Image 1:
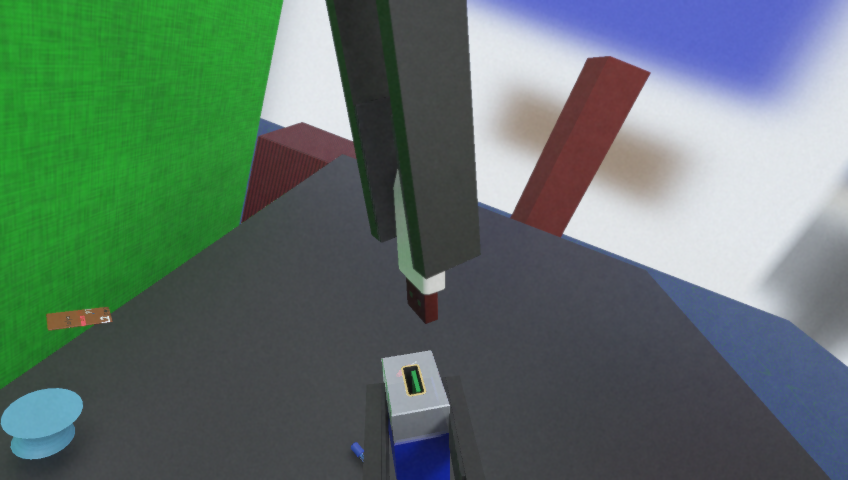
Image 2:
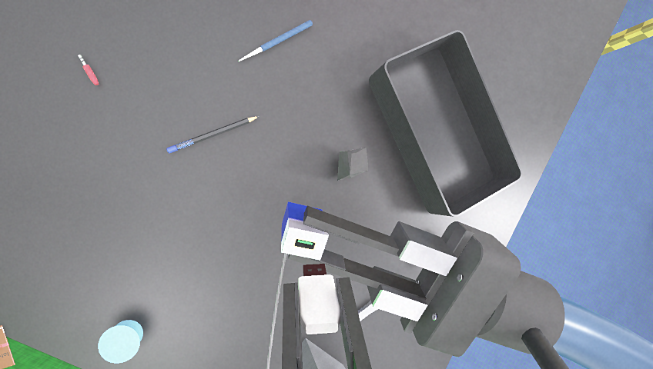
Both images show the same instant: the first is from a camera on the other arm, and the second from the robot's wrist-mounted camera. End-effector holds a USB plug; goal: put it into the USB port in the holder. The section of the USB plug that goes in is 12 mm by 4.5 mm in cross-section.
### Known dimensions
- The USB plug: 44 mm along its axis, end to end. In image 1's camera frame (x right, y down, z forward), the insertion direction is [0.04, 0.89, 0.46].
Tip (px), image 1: [422, 311]
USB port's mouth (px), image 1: [413, 379]
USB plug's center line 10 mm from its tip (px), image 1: [421, 284]
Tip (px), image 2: [313, 267]
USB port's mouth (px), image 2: [304, 244]
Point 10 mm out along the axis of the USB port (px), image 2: [305, 252]
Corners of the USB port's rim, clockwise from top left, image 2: [296, 238], [315, 242], [313, 249], [294, 245]
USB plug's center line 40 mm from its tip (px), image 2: [320, 320]
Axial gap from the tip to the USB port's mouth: 29.8 mm
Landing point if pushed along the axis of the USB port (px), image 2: [310, 240]
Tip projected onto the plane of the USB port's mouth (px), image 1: [425, 382]

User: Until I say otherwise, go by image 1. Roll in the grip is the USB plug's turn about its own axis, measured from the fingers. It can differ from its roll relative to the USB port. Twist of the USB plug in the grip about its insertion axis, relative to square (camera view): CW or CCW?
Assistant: CW

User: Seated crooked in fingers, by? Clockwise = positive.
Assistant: +3°

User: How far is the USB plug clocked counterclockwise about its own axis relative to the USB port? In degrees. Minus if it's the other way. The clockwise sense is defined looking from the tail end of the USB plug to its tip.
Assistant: 17

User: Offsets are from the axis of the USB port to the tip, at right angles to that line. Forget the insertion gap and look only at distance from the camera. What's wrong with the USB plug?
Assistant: Too close to the camera.

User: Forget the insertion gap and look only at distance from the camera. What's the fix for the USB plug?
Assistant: Move it away from the camera.
